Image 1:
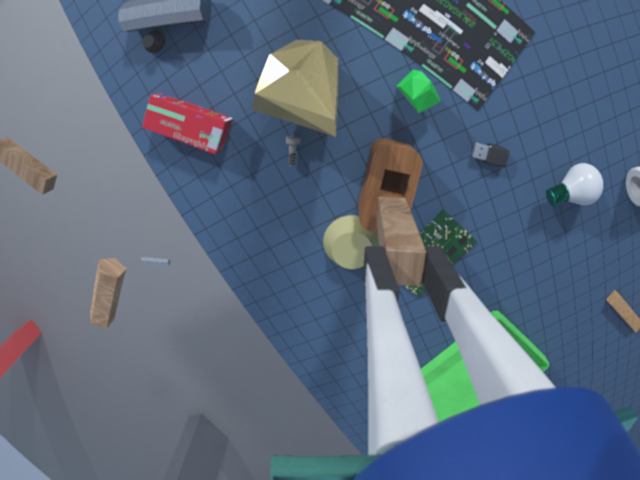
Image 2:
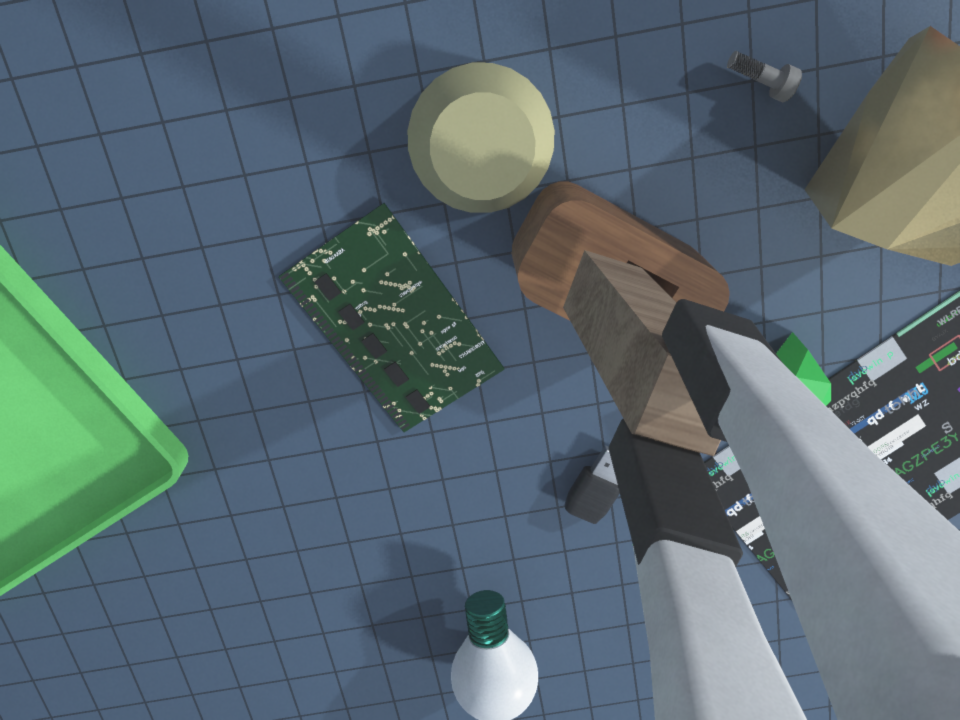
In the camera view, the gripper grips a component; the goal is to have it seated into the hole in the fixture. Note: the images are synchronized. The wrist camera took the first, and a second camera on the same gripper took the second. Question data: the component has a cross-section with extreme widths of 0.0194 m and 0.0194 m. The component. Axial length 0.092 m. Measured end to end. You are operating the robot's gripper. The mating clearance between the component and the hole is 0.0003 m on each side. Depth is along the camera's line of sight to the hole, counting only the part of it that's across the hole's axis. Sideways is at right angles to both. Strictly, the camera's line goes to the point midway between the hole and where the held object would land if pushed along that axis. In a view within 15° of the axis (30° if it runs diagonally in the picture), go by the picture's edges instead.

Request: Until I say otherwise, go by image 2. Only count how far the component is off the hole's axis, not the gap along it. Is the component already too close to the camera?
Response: Yes

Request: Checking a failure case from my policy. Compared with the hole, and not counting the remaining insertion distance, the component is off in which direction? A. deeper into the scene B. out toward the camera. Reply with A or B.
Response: B

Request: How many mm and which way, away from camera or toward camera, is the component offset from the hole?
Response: 14.4 mm toward the camera.

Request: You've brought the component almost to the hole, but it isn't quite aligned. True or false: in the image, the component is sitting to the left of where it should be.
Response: True

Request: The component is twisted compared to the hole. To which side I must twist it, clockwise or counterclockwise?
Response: Clockwise

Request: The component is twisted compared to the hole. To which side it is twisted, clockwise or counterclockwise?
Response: Counterclockwise

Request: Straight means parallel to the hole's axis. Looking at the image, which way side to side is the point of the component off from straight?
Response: Left

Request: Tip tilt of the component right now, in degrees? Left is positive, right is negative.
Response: +3°
